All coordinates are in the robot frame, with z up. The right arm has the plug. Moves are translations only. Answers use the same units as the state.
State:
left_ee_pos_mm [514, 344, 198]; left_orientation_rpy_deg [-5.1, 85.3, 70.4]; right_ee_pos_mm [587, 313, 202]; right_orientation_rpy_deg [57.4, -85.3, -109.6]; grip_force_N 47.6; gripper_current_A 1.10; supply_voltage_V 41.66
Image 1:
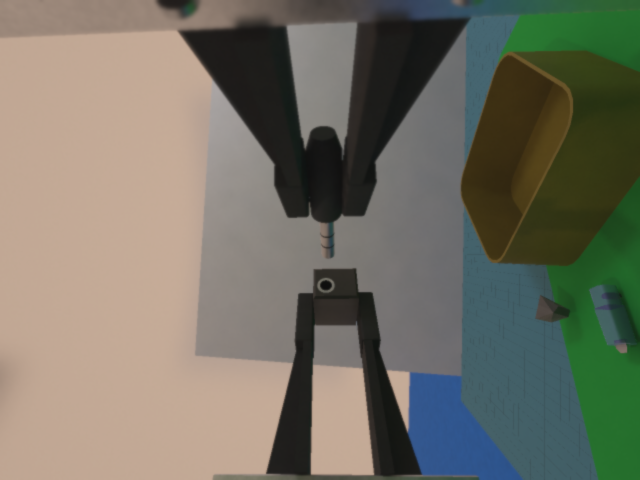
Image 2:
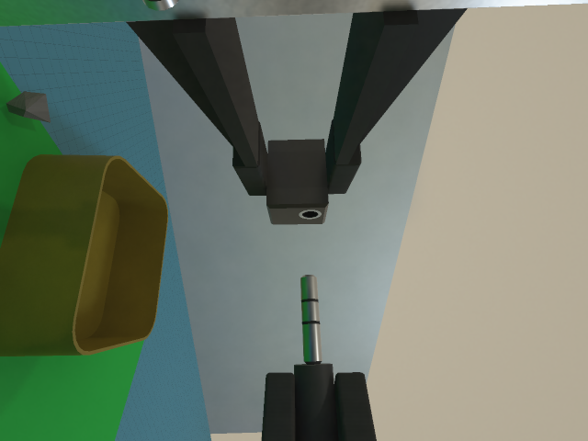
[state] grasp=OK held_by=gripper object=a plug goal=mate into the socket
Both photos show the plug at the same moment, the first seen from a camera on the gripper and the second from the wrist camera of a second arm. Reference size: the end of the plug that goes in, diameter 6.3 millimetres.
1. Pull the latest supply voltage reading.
41.66 V
